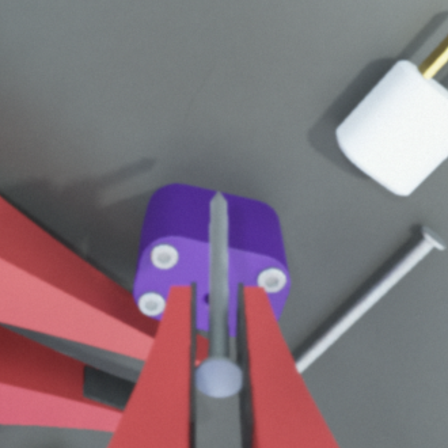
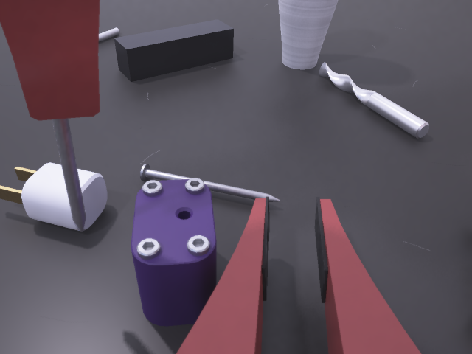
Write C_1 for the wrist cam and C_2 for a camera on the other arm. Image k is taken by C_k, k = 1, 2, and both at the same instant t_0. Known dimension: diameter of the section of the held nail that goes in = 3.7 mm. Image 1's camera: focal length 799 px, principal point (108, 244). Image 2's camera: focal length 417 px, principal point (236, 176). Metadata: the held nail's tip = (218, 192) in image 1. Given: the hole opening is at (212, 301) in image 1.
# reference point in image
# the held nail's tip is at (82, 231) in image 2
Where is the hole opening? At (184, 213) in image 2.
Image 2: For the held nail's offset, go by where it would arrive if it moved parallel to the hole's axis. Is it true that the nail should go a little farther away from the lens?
Yes
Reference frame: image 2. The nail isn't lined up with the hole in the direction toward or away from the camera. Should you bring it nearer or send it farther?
Farther
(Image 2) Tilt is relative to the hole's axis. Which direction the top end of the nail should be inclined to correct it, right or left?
It should be inclined to the left.
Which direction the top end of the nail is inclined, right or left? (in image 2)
It is inclined to the right.
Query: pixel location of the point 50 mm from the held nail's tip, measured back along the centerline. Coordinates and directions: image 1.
(218, 325)
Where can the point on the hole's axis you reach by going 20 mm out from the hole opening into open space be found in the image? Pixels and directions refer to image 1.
(213, 348)
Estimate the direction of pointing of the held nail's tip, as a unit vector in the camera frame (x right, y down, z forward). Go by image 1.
[0.11, -0.54, 0.83]
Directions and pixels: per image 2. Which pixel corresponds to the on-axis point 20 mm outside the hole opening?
(180, 163)
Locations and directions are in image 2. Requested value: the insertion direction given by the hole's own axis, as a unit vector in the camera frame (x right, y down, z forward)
[-0.03, 0.78, 0.63]
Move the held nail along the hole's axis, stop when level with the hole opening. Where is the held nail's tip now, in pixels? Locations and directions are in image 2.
(82, 234)
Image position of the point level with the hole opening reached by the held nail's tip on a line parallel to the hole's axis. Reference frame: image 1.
(218, 190)
